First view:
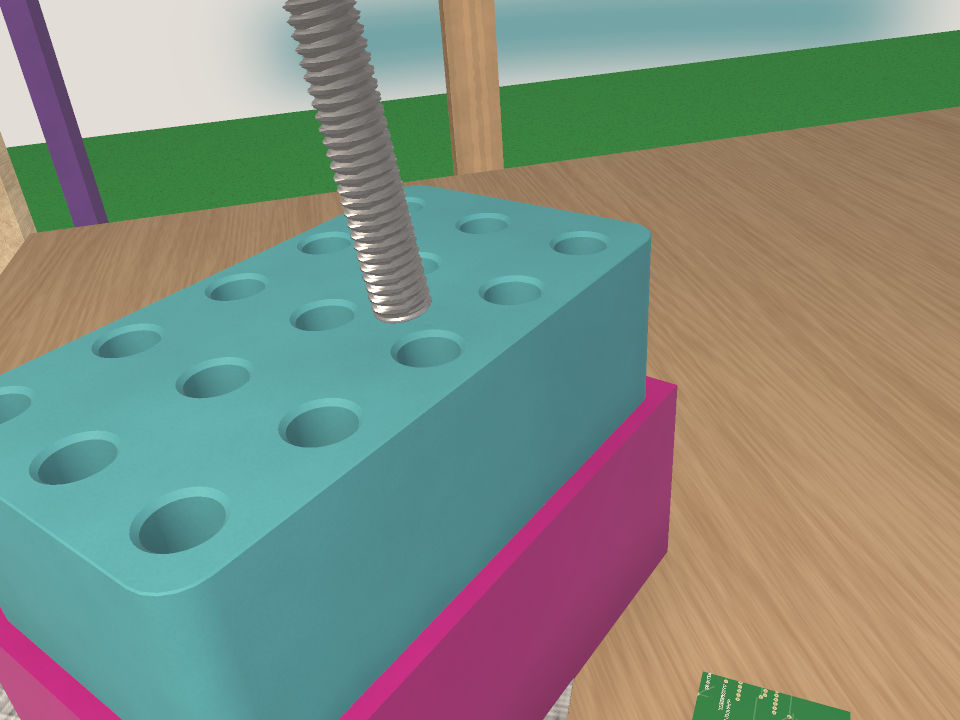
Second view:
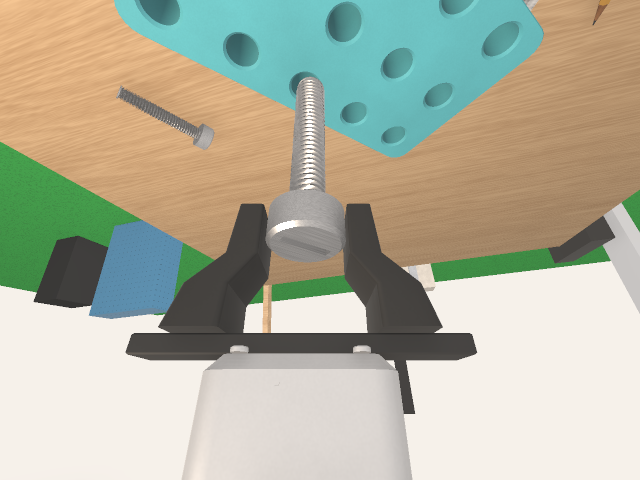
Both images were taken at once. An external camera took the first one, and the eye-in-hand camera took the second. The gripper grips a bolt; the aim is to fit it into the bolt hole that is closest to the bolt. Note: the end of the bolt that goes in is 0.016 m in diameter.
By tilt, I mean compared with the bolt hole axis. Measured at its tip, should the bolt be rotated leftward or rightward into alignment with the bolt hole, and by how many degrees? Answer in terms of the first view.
Leftward, 7°

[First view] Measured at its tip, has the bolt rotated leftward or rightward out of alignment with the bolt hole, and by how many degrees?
Rightward, 7°

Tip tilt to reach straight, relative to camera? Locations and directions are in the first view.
2° toward the camera.

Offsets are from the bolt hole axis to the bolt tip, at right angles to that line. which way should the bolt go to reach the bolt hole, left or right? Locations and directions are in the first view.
right

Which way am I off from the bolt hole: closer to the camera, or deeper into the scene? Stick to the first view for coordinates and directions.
Deeper into the scene.

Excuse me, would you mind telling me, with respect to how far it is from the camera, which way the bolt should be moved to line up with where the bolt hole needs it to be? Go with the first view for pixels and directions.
Nearer the camera
